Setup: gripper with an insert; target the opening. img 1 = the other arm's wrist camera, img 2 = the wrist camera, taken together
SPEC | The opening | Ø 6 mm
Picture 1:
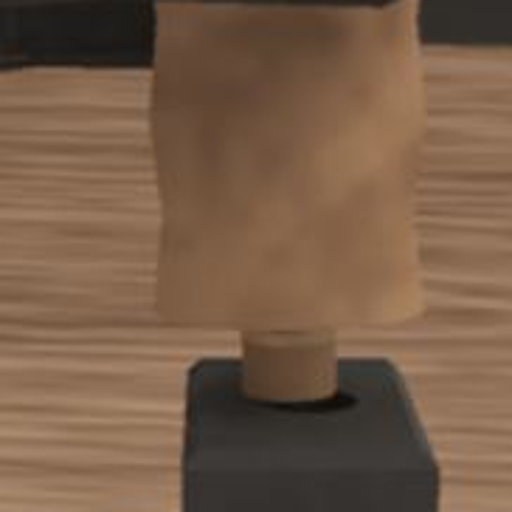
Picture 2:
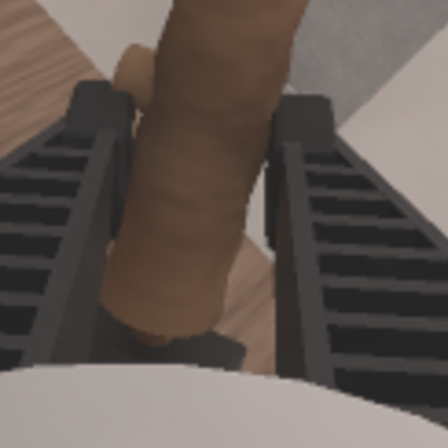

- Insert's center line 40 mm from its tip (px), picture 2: (227, 43)
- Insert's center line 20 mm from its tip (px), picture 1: (286, 43)
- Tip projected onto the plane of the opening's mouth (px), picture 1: (288, 401)

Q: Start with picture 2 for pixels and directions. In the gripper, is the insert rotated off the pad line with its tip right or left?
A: Left
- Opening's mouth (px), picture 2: (151, 331)
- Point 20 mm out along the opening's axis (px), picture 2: (194, 194)
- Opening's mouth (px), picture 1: (308, 400)

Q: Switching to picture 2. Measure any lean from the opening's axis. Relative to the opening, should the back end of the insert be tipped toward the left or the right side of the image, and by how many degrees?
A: Toward the right side, 3 degrees
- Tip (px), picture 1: (289, 392)
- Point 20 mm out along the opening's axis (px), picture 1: (313, 54)
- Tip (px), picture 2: (151, 332)

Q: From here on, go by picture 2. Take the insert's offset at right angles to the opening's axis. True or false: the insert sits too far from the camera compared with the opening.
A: False
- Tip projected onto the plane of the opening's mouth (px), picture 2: (150, 336)
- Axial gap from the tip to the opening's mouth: 0.6 mm
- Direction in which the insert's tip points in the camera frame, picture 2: [-0.25, 0.93, 0.28]
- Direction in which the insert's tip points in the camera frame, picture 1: [0.01, 0.96, 0.28]

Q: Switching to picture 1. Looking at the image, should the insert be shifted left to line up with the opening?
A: No

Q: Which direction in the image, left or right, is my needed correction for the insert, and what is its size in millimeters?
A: Right, 1.2 mm
